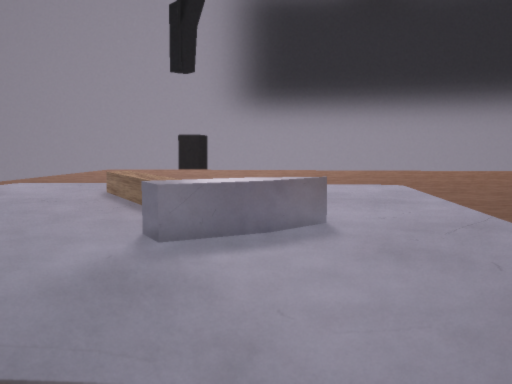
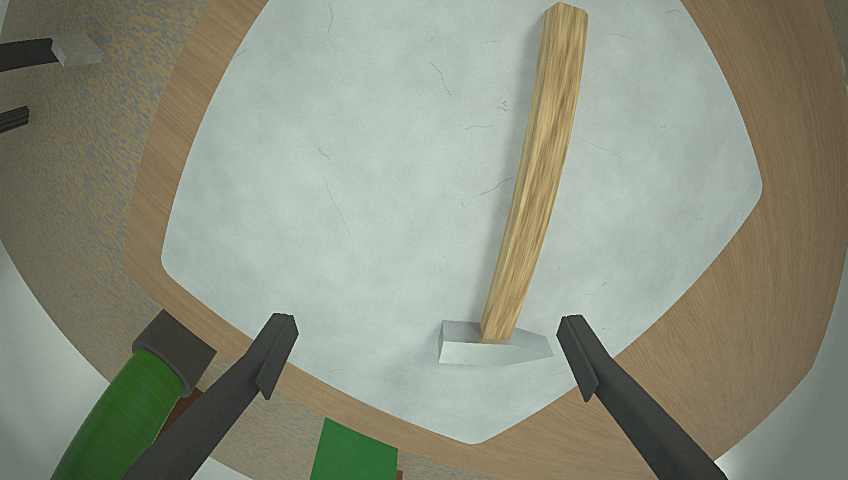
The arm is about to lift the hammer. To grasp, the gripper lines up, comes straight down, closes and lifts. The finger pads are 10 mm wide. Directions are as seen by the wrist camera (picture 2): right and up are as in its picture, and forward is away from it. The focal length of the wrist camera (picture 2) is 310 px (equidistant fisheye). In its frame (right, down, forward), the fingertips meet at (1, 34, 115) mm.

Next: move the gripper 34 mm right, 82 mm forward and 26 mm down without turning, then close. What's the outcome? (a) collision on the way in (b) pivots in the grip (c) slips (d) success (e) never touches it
d

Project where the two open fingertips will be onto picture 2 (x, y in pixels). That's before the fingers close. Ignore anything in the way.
(396, 331) and (551, 327)

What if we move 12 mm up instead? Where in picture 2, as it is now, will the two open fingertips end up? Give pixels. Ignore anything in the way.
(294, 295) and (560, 297)
